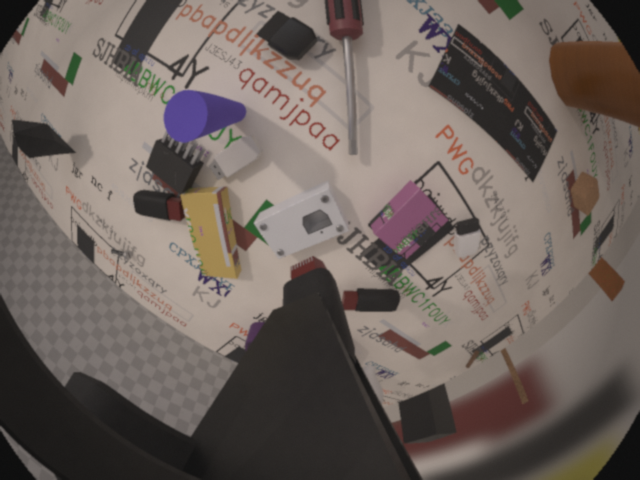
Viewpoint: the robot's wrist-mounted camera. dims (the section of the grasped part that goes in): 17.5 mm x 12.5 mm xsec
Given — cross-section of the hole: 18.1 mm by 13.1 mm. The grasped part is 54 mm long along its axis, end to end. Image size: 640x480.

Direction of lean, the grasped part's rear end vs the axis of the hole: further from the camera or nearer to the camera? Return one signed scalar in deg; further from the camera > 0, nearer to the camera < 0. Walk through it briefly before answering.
Tip at (307, 270)
10 mm back along its center line: (309, 282)
If it were straight, that would be at (306, 283)
The difference has a component of 1.2 px nearer to the camera
At about 1.61 px/mm, that's 1.2 / 1.61 = 0.7 mm
Its rear end leans asin(0.7 / 10) = 4° that way, so its tip points further from the camera
Final answer: -4

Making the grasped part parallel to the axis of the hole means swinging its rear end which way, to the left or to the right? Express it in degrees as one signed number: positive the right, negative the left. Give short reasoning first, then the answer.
Tip at (307, 270)
10 mm back along its center line: (309, 282)
If it were straight, that would be at (306, 283)
The difference has a component of 3.1 px to the right
At about 2.19 px/mm, that's 3.1 / 2.19 = 1.4 mm
Its rear end leans asin(1.4 / 10) = 8° that way, so its tip points to the left
Final answer: -8

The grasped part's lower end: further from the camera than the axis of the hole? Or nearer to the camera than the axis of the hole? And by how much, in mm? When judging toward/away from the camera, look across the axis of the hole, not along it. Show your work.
Tip at (307, 270), hole at (315, 221)
Gap along the axis ≈ 54.4 mm
Pushed straight in, it lands at (313, 220)
Its miss has a component of 0.7 px nearer to the camera
Scale that way ≈ 1.28 px/mm
Offset = 0.7 / 1.28 = 0.5 mm
Final answer: nearer, 0.5 mm

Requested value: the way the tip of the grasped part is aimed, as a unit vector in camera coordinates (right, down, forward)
[-0.10, -0.47, 0.88]

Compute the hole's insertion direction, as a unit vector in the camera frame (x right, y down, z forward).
[0.05, -0.53, 0.85]

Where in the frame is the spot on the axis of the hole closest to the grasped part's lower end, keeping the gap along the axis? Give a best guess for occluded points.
(311, 271)
